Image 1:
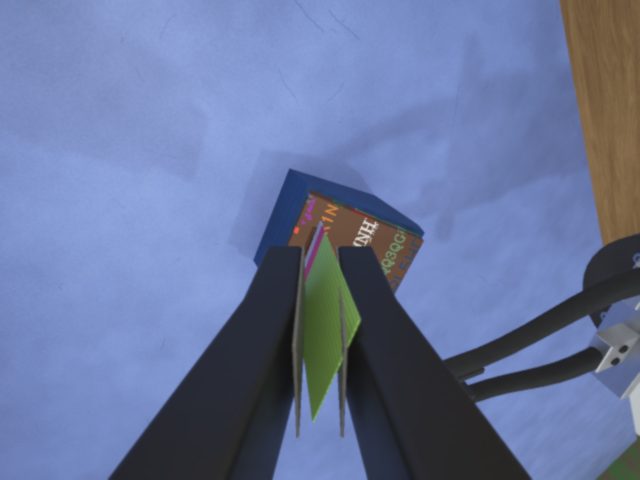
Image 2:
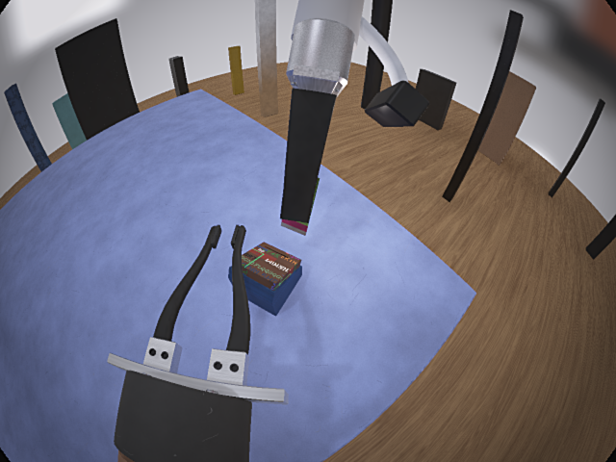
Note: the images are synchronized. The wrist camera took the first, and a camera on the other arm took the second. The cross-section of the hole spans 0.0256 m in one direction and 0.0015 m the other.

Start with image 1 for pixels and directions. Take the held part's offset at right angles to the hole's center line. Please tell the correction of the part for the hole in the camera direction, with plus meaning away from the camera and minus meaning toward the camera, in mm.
+11 mm
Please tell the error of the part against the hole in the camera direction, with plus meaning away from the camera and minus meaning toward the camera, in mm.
-11 mm
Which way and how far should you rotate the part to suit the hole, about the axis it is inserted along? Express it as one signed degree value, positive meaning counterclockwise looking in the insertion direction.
-3°
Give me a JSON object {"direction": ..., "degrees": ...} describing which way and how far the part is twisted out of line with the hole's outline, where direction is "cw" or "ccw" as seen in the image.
{"direction": "ccw", "degrees": 3}
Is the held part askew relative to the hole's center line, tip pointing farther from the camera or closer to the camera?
closer
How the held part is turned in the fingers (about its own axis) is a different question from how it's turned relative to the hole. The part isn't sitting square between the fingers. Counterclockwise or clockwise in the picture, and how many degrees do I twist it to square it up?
Counterclockwise, 20°
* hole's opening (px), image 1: (302, 256)
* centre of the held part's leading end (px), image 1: (307, 256)
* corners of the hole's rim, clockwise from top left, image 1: (313, 226), (317, 228), (292, 283), (289, 282)
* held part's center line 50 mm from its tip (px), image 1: (332, 362)
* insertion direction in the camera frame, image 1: [0.00, -0.33, 0.94]
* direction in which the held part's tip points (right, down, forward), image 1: [-0.13, -0.37, 0.92]
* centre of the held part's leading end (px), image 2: (293, 230)
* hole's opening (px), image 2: (276, 251)
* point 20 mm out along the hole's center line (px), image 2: (280, 232)
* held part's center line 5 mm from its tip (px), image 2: (294, 225)
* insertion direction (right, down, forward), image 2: [-0.25, 0.88, 0.40]
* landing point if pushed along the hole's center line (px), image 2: (286, 255)
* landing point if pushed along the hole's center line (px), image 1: (309, 230)
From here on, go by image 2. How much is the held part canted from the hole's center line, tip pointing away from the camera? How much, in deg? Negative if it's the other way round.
7
